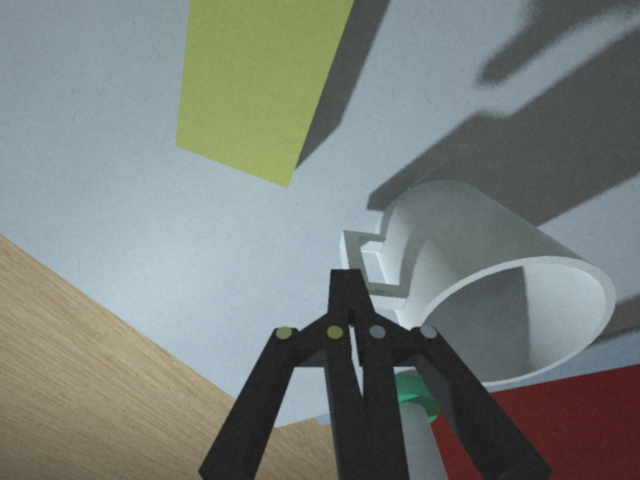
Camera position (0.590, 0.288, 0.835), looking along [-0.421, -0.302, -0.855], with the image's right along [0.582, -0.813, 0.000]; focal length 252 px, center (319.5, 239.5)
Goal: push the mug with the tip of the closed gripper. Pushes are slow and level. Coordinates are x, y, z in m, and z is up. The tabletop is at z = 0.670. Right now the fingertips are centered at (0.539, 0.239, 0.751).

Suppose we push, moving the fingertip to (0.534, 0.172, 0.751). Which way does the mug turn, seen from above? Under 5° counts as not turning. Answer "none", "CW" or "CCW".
CCW

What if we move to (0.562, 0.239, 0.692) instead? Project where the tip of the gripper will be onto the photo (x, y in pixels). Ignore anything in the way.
(360, 188)

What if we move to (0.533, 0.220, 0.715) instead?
(358, 258)

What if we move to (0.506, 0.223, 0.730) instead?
(327, 303)

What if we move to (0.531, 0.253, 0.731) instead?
(308, 250)
